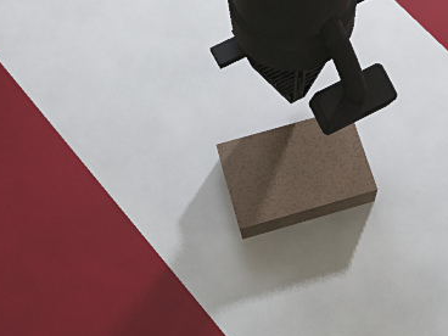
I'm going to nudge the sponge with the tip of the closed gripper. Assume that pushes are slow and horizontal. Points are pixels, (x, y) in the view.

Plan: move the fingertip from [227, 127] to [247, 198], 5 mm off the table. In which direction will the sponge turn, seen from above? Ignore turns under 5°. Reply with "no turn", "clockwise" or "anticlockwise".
anticlockwise
